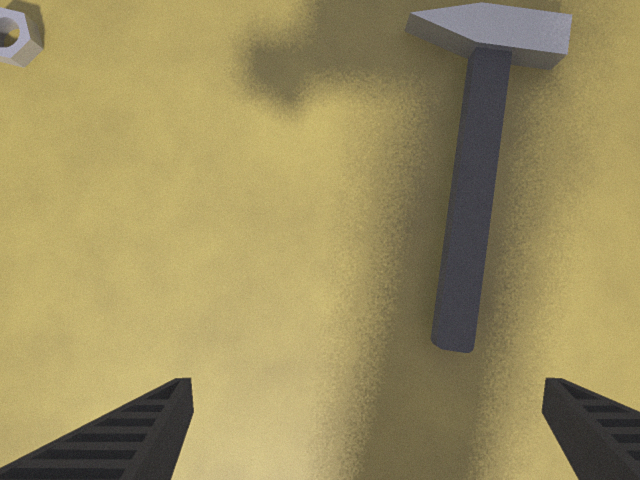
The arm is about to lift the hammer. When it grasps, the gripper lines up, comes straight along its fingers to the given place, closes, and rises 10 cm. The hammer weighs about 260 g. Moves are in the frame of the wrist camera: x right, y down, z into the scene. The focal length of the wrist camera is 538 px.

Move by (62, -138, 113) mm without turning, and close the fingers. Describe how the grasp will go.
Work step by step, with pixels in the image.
Open fingertips: (384, 29) and (577, 27)
Their height above the table: 48 mm
Way in: clear.
Between the pads: nothing. They close 27 mm short of it.
Answer: The fingers miss it, and close on air.
